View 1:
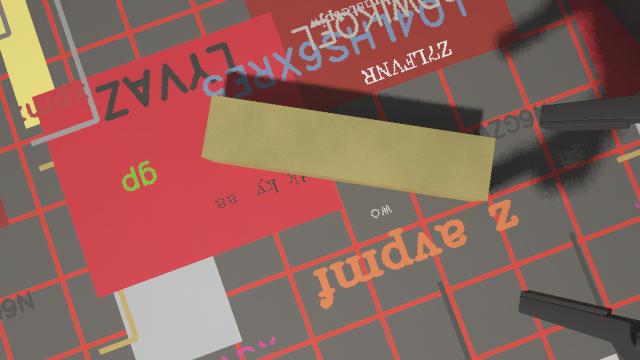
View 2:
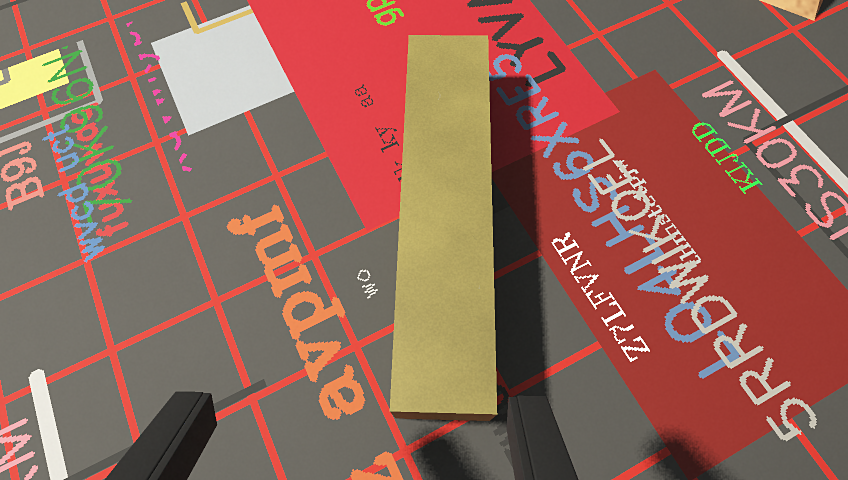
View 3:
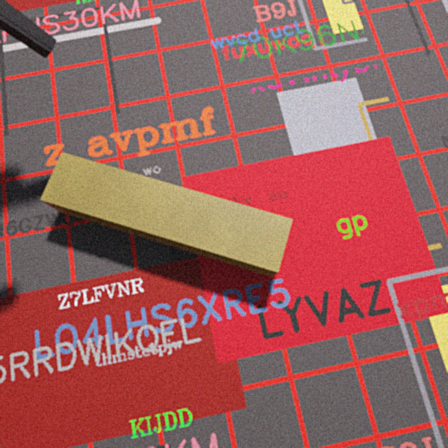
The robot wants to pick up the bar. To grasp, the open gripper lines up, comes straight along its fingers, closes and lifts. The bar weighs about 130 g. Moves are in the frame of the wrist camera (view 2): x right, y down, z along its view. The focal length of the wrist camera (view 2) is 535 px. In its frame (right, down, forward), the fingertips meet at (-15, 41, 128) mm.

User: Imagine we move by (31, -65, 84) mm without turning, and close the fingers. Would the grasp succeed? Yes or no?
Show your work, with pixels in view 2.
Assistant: Open fingertips: (376, 179) and (553, 179)
Their height above the table: 17 mm
Way in: clear.
The fingers overlap it by 19 mm from their tips.
Width at the pads: 33 mm
Once gripped, the pads press on it head-on.
Weight: about 130 g
Center of mass: (445, 211)
The pads can hold that.
Answer: Yes
